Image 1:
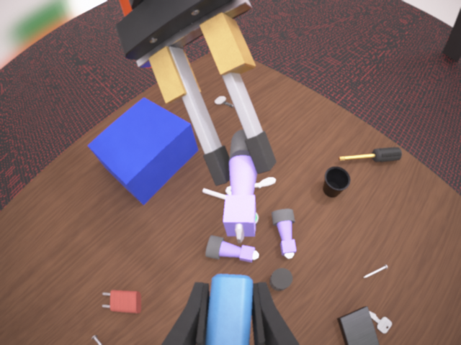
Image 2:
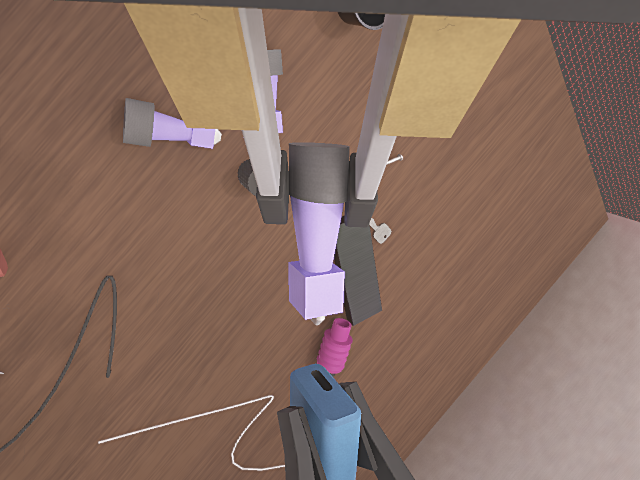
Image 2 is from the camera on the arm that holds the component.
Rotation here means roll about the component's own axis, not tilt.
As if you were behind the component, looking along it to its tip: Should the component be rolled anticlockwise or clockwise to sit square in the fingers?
clockwise
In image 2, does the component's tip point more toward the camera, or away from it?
away
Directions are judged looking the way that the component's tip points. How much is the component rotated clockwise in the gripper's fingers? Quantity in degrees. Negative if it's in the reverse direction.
-24
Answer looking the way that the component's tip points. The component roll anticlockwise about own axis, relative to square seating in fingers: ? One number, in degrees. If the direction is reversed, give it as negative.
24
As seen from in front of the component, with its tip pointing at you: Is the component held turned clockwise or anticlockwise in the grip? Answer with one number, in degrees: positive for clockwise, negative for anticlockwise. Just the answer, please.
24
